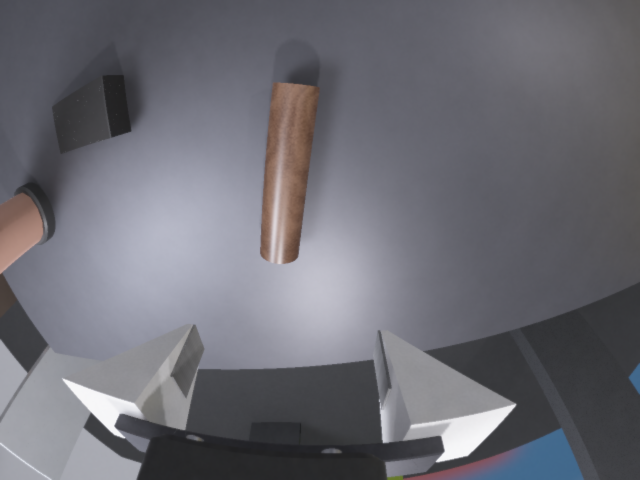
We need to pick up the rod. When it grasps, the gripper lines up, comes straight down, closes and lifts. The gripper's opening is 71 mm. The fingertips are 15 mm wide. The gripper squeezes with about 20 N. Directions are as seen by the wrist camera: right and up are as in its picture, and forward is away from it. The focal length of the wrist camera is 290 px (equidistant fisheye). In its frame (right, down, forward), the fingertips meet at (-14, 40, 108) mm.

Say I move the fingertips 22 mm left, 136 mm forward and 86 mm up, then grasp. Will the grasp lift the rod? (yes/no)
yes

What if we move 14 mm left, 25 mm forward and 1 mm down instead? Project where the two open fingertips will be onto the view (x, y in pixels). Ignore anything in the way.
(194, 320) and (335, 327)

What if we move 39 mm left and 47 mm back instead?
(54, 360) and (250, 407)

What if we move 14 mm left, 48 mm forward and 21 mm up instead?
(208, 273) and (334, 276)

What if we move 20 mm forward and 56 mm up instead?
(214, 204) and (368, 204)

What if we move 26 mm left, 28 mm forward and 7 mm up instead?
(175, 303) and (311, 309)

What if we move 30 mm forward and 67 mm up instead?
(221, 185) and (364, 184)

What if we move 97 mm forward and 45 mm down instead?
(255, 352) and (348, 354)
